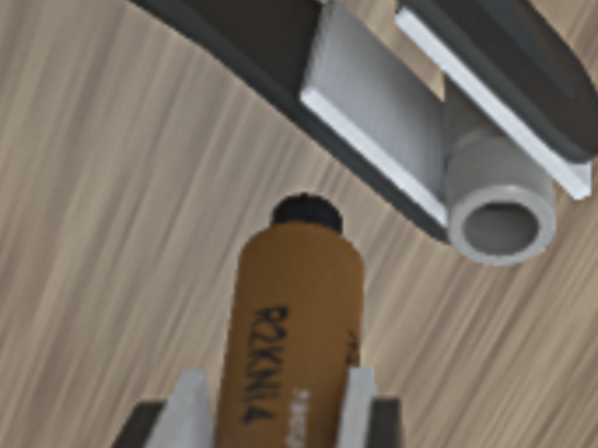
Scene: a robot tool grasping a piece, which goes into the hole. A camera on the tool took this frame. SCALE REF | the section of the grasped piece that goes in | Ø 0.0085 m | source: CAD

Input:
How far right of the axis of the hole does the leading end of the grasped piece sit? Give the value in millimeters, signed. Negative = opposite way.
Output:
-23.7
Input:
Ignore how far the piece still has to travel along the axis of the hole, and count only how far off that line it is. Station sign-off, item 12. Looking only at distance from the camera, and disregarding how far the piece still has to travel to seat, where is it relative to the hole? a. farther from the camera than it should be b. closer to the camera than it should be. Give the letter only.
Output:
b
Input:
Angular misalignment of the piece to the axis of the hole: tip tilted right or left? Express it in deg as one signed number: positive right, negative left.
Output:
1
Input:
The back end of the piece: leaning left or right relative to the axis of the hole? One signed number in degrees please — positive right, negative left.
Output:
-1
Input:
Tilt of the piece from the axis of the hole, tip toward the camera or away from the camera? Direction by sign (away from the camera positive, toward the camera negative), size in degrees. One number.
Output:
1
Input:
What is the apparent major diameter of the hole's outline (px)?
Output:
78 px
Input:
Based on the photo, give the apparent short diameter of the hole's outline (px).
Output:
55 px
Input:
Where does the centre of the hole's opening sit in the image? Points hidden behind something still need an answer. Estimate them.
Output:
(501, 229)
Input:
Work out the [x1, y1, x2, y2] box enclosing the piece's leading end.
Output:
[273, 193, 340, 242]
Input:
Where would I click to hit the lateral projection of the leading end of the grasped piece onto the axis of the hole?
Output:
(501, 243)
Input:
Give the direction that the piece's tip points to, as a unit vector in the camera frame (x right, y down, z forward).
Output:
[-0.02, -0.79, 0.61]
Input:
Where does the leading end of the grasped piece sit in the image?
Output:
(307, 218)
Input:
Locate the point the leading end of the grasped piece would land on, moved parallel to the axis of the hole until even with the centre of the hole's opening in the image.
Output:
(308, 203)
